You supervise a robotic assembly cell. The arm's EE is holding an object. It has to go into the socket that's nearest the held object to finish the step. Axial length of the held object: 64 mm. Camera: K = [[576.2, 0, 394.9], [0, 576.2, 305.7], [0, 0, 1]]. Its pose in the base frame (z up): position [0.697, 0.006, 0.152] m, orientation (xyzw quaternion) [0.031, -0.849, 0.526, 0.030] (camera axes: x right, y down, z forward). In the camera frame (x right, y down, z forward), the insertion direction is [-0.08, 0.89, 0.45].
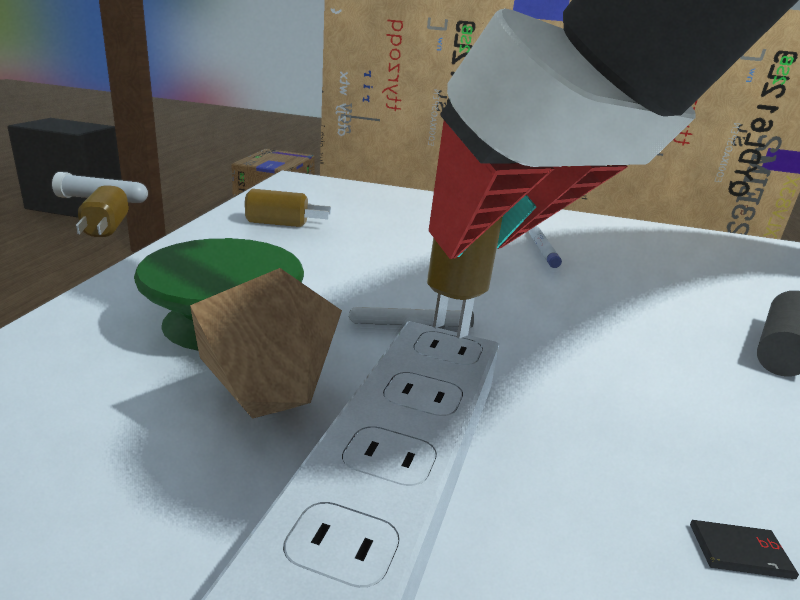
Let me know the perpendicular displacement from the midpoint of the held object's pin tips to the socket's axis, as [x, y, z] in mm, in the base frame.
[-0.6, -2.5, 0.0]
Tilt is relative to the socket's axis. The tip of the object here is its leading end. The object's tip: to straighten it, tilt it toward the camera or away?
Away, by 6.2°.
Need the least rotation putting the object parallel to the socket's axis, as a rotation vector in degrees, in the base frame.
[-6, 2, 0]
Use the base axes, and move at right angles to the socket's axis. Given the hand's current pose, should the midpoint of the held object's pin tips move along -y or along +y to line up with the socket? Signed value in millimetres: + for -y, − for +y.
2.5
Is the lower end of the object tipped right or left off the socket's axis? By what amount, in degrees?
1.3° left
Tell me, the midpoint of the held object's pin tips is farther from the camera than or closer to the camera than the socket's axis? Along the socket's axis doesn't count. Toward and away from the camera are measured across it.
closer
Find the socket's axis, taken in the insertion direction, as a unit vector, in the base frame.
[0.00, 0.00, -1.00]
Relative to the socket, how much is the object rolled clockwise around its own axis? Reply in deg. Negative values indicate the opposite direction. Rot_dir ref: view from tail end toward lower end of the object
22.9
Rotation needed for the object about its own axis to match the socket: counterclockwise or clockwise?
counterclockwise
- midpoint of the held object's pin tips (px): (450, 331)
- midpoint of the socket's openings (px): (448, 347)
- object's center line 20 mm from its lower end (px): (457, 287)
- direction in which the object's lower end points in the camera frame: [-0.12, 0.93, 0.35]
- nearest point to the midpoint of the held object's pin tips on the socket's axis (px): (450, 329)
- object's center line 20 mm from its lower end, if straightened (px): (456, 289)
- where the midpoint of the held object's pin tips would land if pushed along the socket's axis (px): (447, 350)
